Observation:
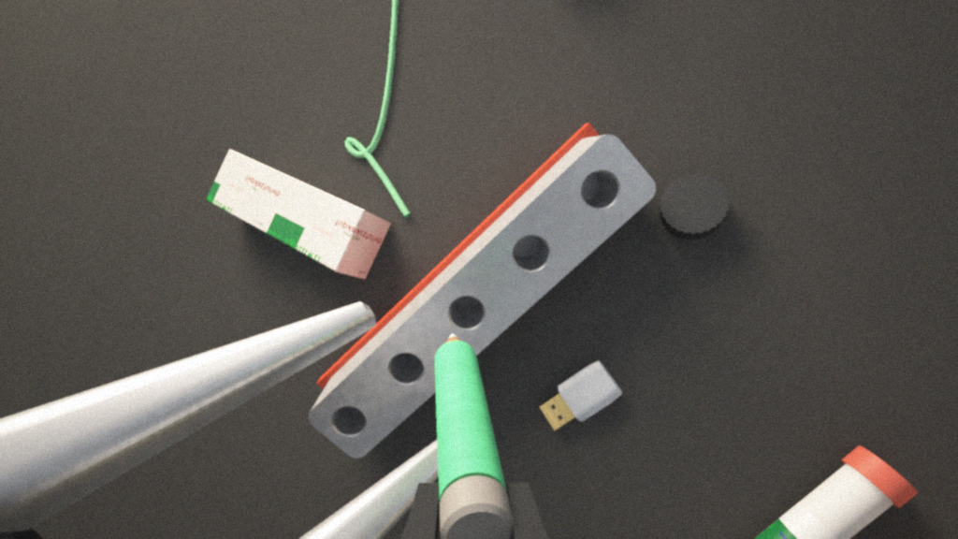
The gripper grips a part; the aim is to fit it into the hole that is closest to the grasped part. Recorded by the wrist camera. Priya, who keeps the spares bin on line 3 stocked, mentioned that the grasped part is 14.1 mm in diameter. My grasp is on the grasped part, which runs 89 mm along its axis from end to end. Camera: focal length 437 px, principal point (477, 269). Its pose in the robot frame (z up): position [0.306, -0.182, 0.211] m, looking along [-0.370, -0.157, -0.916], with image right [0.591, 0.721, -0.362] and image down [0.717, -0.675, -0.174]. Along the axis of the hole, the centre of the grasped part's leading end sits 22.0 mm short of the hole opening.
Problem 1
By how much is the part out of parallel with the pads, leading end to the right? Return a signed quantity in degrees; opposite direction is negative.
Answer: -5
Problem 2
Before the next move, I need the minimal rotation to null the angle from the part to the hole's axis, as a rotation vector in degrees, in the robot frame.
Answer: [2, -5, -1]
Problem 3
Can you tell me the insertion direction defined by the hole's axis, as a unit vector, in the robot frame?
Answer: [-0.55, 0.00, -0.84]
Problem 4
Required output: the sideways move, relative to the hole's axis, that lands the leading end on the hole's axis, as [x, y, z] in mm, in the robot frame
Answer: [2.5, 4.6, -1.7]
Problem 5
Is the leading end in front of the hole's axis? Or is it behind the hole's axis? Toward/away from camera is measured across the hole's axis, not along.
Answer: Behind
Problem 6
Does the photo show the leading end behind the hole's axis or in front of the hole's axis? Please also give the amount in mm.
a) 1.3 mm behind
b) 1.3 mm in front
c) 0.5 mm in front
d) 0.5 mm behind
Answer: a
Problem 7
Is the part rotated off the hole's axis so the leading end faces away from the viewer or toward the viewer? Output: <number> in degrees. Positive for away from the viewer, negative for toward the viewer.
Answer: -2
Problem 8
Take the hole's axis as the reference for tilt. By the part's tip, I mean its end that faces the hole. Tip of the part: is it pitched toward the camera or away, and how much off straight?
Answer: Toward, 2°
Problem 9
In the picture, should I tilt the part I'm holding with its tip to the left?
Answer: No
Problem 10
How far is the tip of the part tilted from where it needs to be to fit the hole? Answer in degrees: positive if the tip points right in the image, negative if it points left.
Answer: -5°
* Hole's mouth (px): (466, 313)
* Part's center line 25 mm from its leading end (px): (456, 368)
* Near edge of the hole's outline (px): (467, 297)
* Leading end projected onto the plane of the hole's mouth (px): (454, 315)
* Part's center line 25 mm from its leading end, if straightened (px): (450, 366)
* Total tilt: 5°
